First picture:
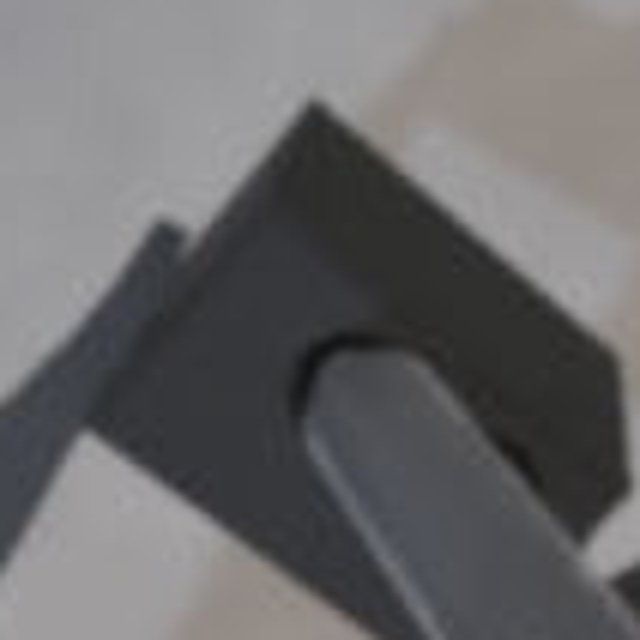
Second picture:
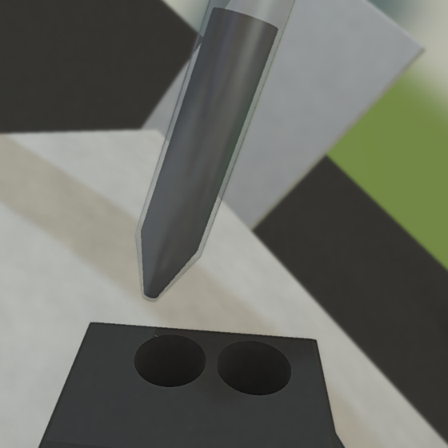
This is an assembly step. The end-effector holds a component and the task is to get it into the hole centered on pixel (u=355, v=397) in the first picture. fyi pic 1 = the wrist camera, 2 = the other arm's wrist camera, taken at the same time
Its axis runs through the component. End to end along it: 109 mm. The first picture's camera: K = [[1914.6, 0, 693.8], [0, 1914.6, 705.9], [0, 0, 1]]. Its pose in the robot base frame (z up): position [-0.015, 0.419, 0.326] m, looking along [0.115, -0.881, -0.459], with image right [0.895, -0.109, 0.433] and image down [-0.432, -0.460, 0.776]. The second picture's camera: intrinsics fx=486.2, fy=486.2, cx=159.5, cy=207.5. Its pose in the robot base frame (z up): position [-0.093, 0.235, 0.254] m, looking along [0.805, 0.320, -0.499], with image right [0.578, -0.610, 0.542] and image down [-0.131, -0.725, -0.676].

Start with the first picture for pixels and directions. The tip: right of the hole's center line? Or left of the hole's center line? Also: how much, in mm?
Left, 2.2 mm

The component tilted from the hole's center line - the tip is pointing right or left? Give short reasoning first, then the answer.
Tip at [341, 370]
50 mm back along its center line: [494, 581]
If it were straight, that would be at [287, 573]
The difference has a component of 203.6 px right
At about 11.49 px/mm, that's 203.6 / 11.49 = 17.7 mm
Its back end leans asin(17.7 / 50) = 21° that way, so its tip points left
Answer: Left

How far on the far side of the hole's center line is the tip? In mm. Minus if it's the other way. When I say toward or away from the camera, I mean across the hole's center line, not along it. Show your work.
The first picture: tip at [341, 370], hole at [355, 397]
The second picture: tip at [149, 297], hole at [170, 359]
Let g be the gap along the axis, d the offset away from the first picture's camera, and s the offset to the right in the first picture
s ≈ -2.2 mm
In the first picture it looks -2.4 mm out along the axis: 0.37 g + 0.93 d + 0.01 s = -2.4
In the second picture it looks 13.1 mm out along the axis: 0.72 g - 0.66 d + 0.2 s = 13.1
Solving: g = 12.1 mm, d = -7.4 mm
Answer: -7.4
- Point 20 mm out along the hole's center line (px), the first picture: [339, 465]
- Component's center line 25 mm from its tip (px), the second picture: [185, 194]
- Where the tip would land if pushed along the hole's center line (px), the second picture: [151, 339]
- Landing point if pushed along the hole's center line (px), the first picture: [351, 333]
